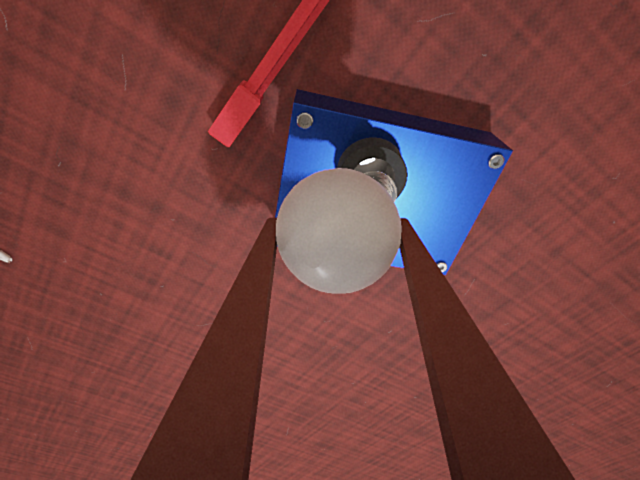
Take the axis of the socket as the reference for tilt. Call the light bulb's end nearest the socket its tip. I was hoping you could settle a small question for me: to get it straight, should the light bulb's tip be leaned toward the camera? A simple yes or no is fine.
Yes

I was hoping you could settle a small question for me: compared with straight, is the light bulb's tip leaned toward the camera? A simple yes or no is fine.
No

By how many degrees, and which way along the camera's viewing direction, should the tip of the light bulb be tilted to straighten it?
16° toward the camera

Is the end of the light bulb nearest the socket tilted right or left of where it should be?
right

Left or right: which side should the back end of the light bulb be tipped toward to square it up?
Right

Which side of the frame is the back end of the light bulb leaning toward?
Left
